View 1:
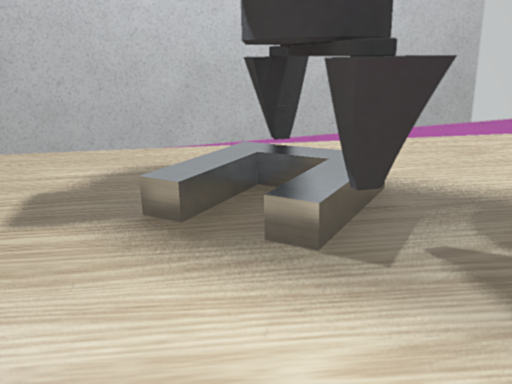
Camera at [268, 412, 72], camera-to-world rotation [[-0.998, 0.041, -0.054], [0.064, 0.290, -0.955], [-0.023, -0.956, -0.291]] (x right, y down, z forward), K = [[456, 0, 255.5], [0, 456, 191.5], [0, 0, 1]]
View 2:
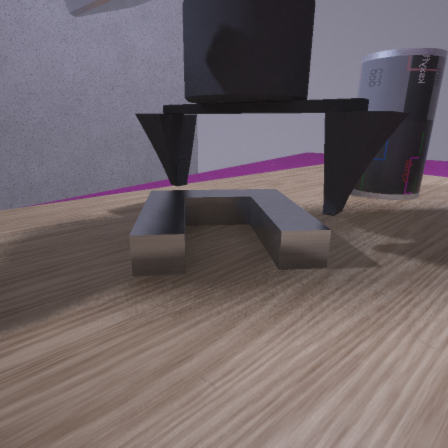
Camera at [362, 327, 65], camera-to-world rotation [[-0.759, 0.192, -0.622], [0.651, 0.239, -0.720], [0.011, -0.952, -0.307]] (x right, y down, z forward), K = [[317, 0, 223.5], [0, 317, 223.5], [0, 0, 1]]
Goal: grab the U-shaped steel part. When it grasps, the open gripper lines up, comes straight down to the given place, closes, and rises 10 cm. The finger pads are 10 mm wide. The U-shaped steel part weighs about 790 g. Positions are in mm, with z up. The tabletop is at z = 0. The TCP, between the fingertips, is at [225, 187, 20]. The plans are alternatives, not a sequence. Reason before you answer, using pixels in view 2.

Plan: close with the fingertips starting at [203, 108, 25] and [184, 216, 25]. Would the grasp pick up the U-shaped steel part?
Open fingertips: [197, 171] and [320, 189]
Their height above the table: 25 mm
Way in: clear.
Between the pads: nothing. They close 6 mm short of it.
Answer: No

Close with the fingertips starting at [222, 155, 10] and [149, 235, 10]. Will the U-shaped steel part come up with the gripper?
Open fingertips: [214, 202] and [372, 208]
Their height above the table: 10 mm
Way in: a finger hits the U-shaped steel part at [212, 192].
Answer: No.
